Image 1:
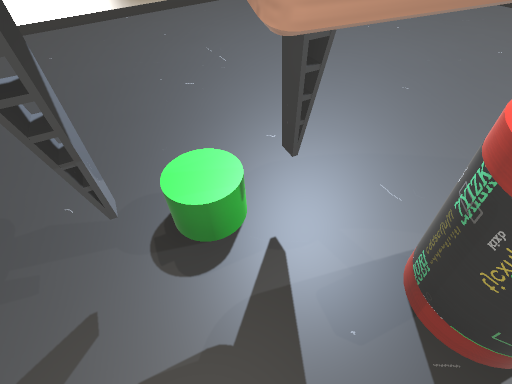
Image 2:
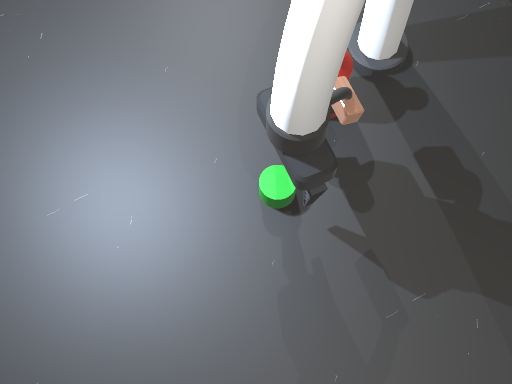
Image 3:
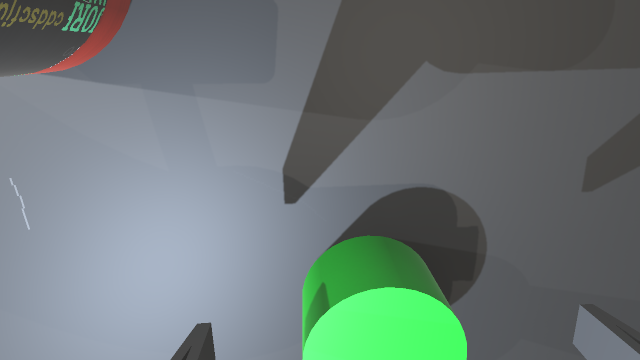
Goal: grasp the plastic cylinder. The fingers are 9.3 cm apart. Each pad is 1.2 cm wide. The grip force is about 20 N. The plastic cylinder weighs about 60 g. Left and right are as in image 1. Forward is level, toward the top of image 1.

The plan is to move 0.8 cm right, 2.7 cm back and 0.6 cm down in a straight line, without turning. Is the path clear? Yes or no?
Yes
